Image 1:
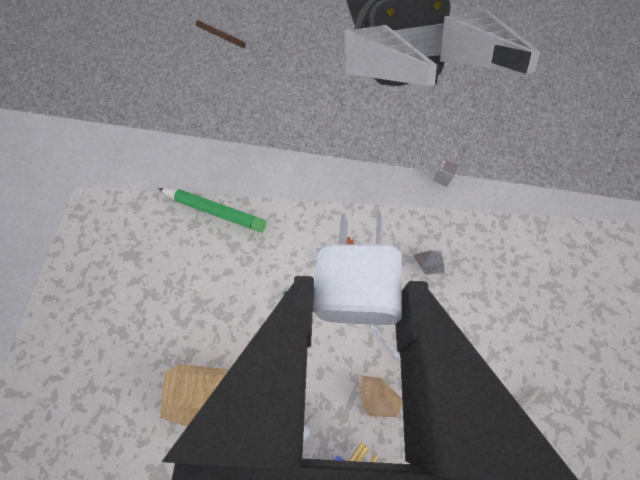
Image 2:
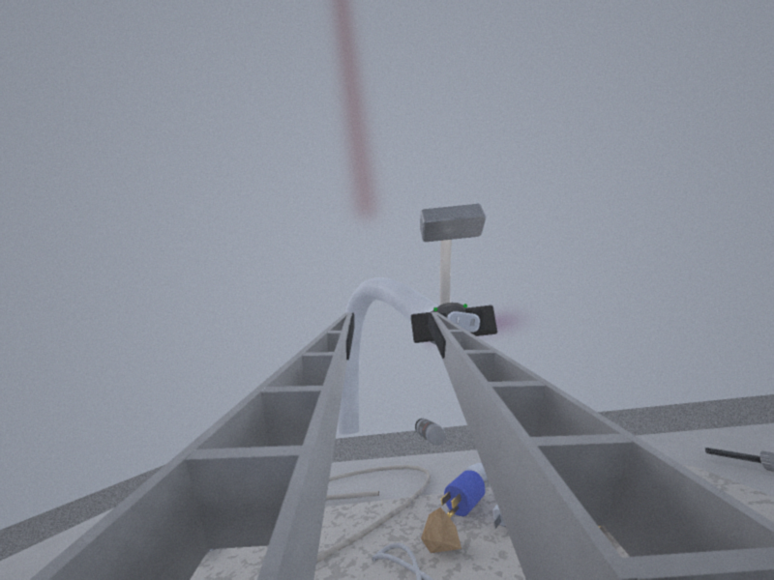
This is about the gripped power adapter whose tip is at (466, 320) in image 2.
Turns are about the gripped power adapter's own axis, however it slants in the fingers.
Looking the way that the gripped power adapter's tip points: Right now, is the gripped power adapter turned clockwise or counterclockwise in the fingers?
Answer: counterclockwise

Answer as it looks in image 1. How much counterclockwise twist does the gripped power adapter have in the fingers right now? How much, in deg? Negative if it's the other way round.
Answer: +15.2

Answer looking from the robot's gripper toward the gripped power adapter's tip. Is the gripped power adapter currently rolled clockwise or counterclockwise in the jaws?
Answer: counterclockwise

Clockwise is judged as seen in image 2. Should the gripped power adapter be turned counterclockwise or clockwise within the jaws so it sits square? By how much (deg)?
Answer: 15.2 degrees counterclockwise
